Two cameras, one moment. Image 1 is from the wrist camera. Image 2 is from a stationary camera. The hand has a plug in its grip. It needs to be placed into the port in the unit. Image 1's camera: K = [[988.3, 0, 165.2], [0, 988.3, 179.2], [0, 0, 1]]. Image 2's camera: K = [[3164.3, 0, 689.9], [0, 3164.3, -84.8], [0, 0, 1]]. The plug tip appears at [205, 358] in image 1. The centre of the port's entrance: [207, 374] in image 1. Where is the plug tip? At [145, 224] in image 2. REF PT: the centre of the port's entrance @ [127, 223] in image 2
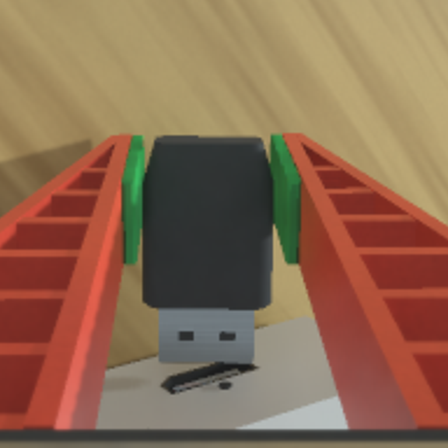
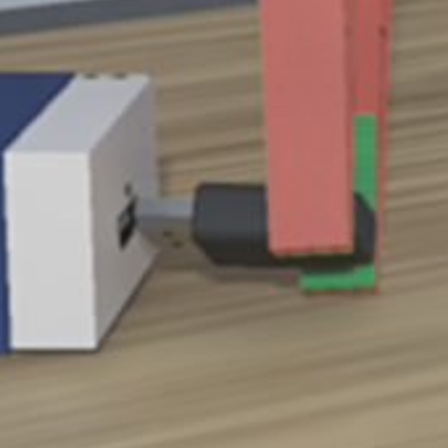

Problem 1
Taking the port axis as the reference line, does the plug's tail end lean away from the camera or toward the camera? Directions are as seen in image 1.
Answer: away
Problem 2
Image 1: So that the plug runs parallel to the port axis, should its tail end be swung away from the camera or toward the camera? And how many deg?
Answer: toward, 2°
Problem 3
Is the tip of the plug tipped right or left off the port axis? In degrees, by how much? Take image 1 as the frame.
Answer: left, 4°
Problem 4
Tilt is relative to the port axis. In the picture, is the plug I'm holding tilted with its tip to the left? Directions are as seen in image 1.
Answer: Yes
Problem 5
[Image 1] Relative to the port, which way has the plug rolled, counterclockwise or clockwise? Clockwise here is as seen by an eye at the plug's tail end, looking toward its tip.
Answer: clockwise
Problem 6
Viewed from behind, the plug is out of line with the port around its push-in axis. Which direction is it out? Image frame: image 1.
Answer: Clockwise
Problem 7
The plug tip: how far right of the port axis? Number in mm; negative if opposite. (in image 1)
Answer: 0
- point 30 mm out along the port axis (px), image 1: [195, 180]
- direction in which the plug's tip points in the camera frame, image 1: [0.00, 0.98, 0.19]
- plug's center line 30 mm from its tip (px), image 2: [346, 227]
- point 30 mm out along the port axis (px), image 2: [330, 223]
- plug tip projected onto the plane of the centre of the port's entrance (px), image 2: [127, 224]
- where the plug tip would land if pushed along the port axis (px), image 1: [206, 374]
